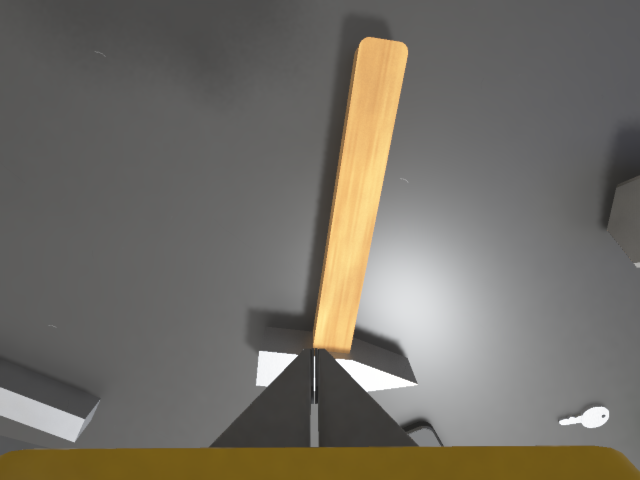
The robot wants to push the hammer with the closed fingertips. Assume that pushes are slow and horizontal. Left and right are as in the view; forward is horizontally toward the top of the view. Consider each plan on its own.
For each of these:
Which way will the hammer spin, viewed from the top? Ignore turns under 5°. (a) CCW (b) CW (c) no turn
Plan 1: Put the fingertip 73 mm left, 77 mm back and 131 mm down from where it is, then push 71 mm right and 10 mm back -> c
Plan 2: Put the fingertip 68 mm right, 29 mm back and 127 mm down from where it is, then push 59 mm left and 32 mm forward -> a
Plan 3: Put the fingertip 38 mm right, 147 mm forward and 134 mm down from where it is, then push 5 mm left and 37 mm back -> c
